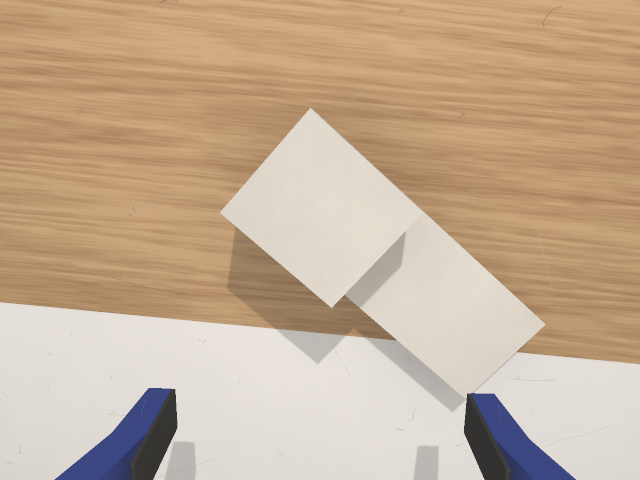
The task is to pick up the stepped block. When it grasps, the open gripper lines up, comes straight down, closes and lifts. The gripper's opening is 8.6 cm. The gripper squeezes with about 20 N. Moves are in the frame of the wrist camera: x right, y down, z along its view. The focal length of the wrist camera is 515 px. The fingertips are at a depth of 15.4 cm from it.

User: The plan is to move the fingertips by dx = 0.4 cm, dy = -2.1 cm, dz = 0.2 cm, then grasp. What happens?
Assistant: The fingers miss it, and close on air.
